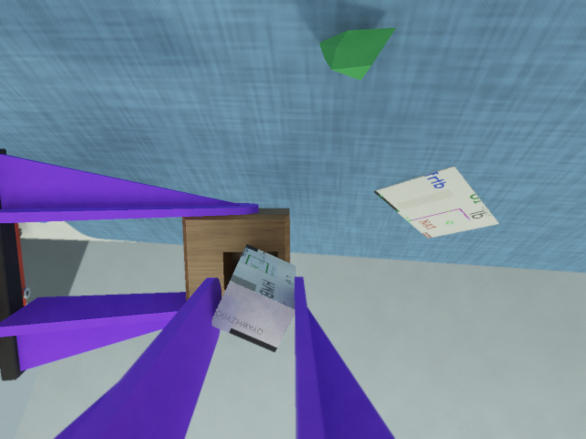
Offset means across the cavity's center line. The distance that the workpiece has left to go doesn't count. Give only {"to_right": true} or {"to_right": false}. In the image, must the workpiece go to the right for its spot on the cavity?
{"to_right": false}

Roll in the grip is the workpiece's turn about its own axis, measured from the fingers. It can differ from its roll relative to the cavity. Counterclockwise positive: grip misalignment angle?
-26°

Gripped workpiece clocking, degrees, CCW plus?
-26°

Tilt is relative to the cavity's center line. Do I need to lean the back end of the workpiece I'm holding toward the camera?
Yes.

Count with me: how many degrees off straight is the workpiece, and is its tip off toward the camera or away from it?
3 degrees, toward the camera.

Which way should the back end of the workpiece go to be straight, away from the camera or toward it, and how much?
Toward the camera, 3 degrees.

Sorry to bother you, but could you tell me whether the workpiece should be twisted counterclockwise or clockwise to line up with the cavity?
Counterclockwise

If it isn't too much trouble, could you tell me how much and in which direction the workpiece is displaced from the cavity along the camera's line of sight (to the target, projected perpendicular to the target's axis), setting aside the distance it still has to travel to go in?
2 mm toward the camera

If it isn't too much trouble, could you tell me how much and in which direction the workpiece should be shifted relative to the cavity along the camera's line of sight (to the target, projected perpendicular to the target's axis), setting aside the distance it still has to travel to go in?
2 mm away from the camera
